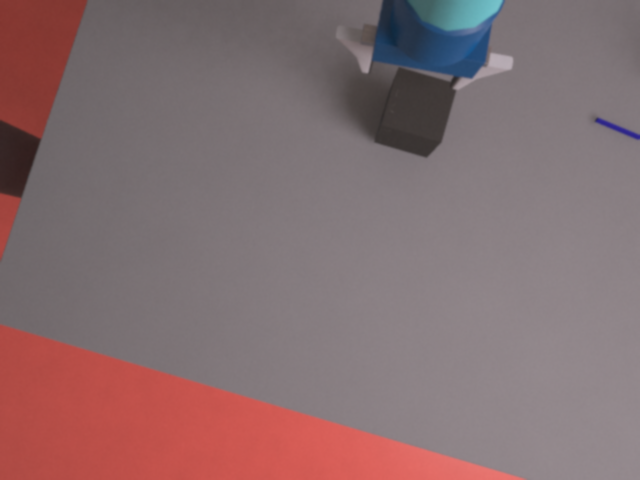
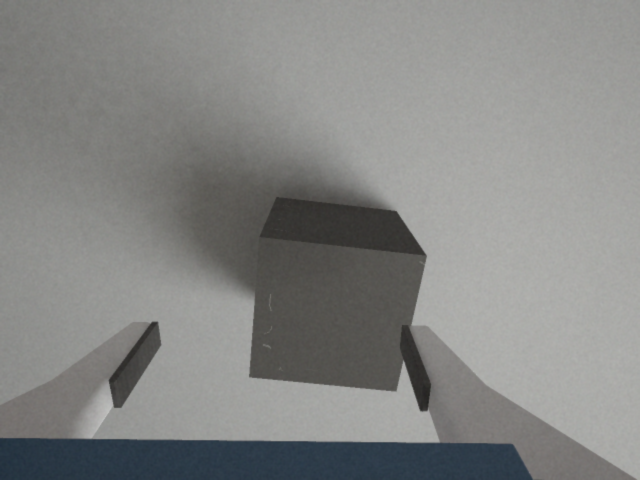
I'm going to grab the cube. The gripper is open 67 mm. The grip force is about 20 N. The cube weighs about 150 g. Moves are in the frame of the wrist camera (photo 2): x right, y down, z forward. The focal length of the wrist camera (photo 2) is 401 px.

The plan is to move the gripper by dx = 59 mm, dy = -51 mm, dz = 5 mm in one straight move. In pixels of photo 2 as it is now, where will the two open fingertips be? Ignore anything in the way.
(369, 153) and (598, 157)

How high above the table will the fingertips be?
60 mm

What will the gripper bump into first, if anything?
Nothing
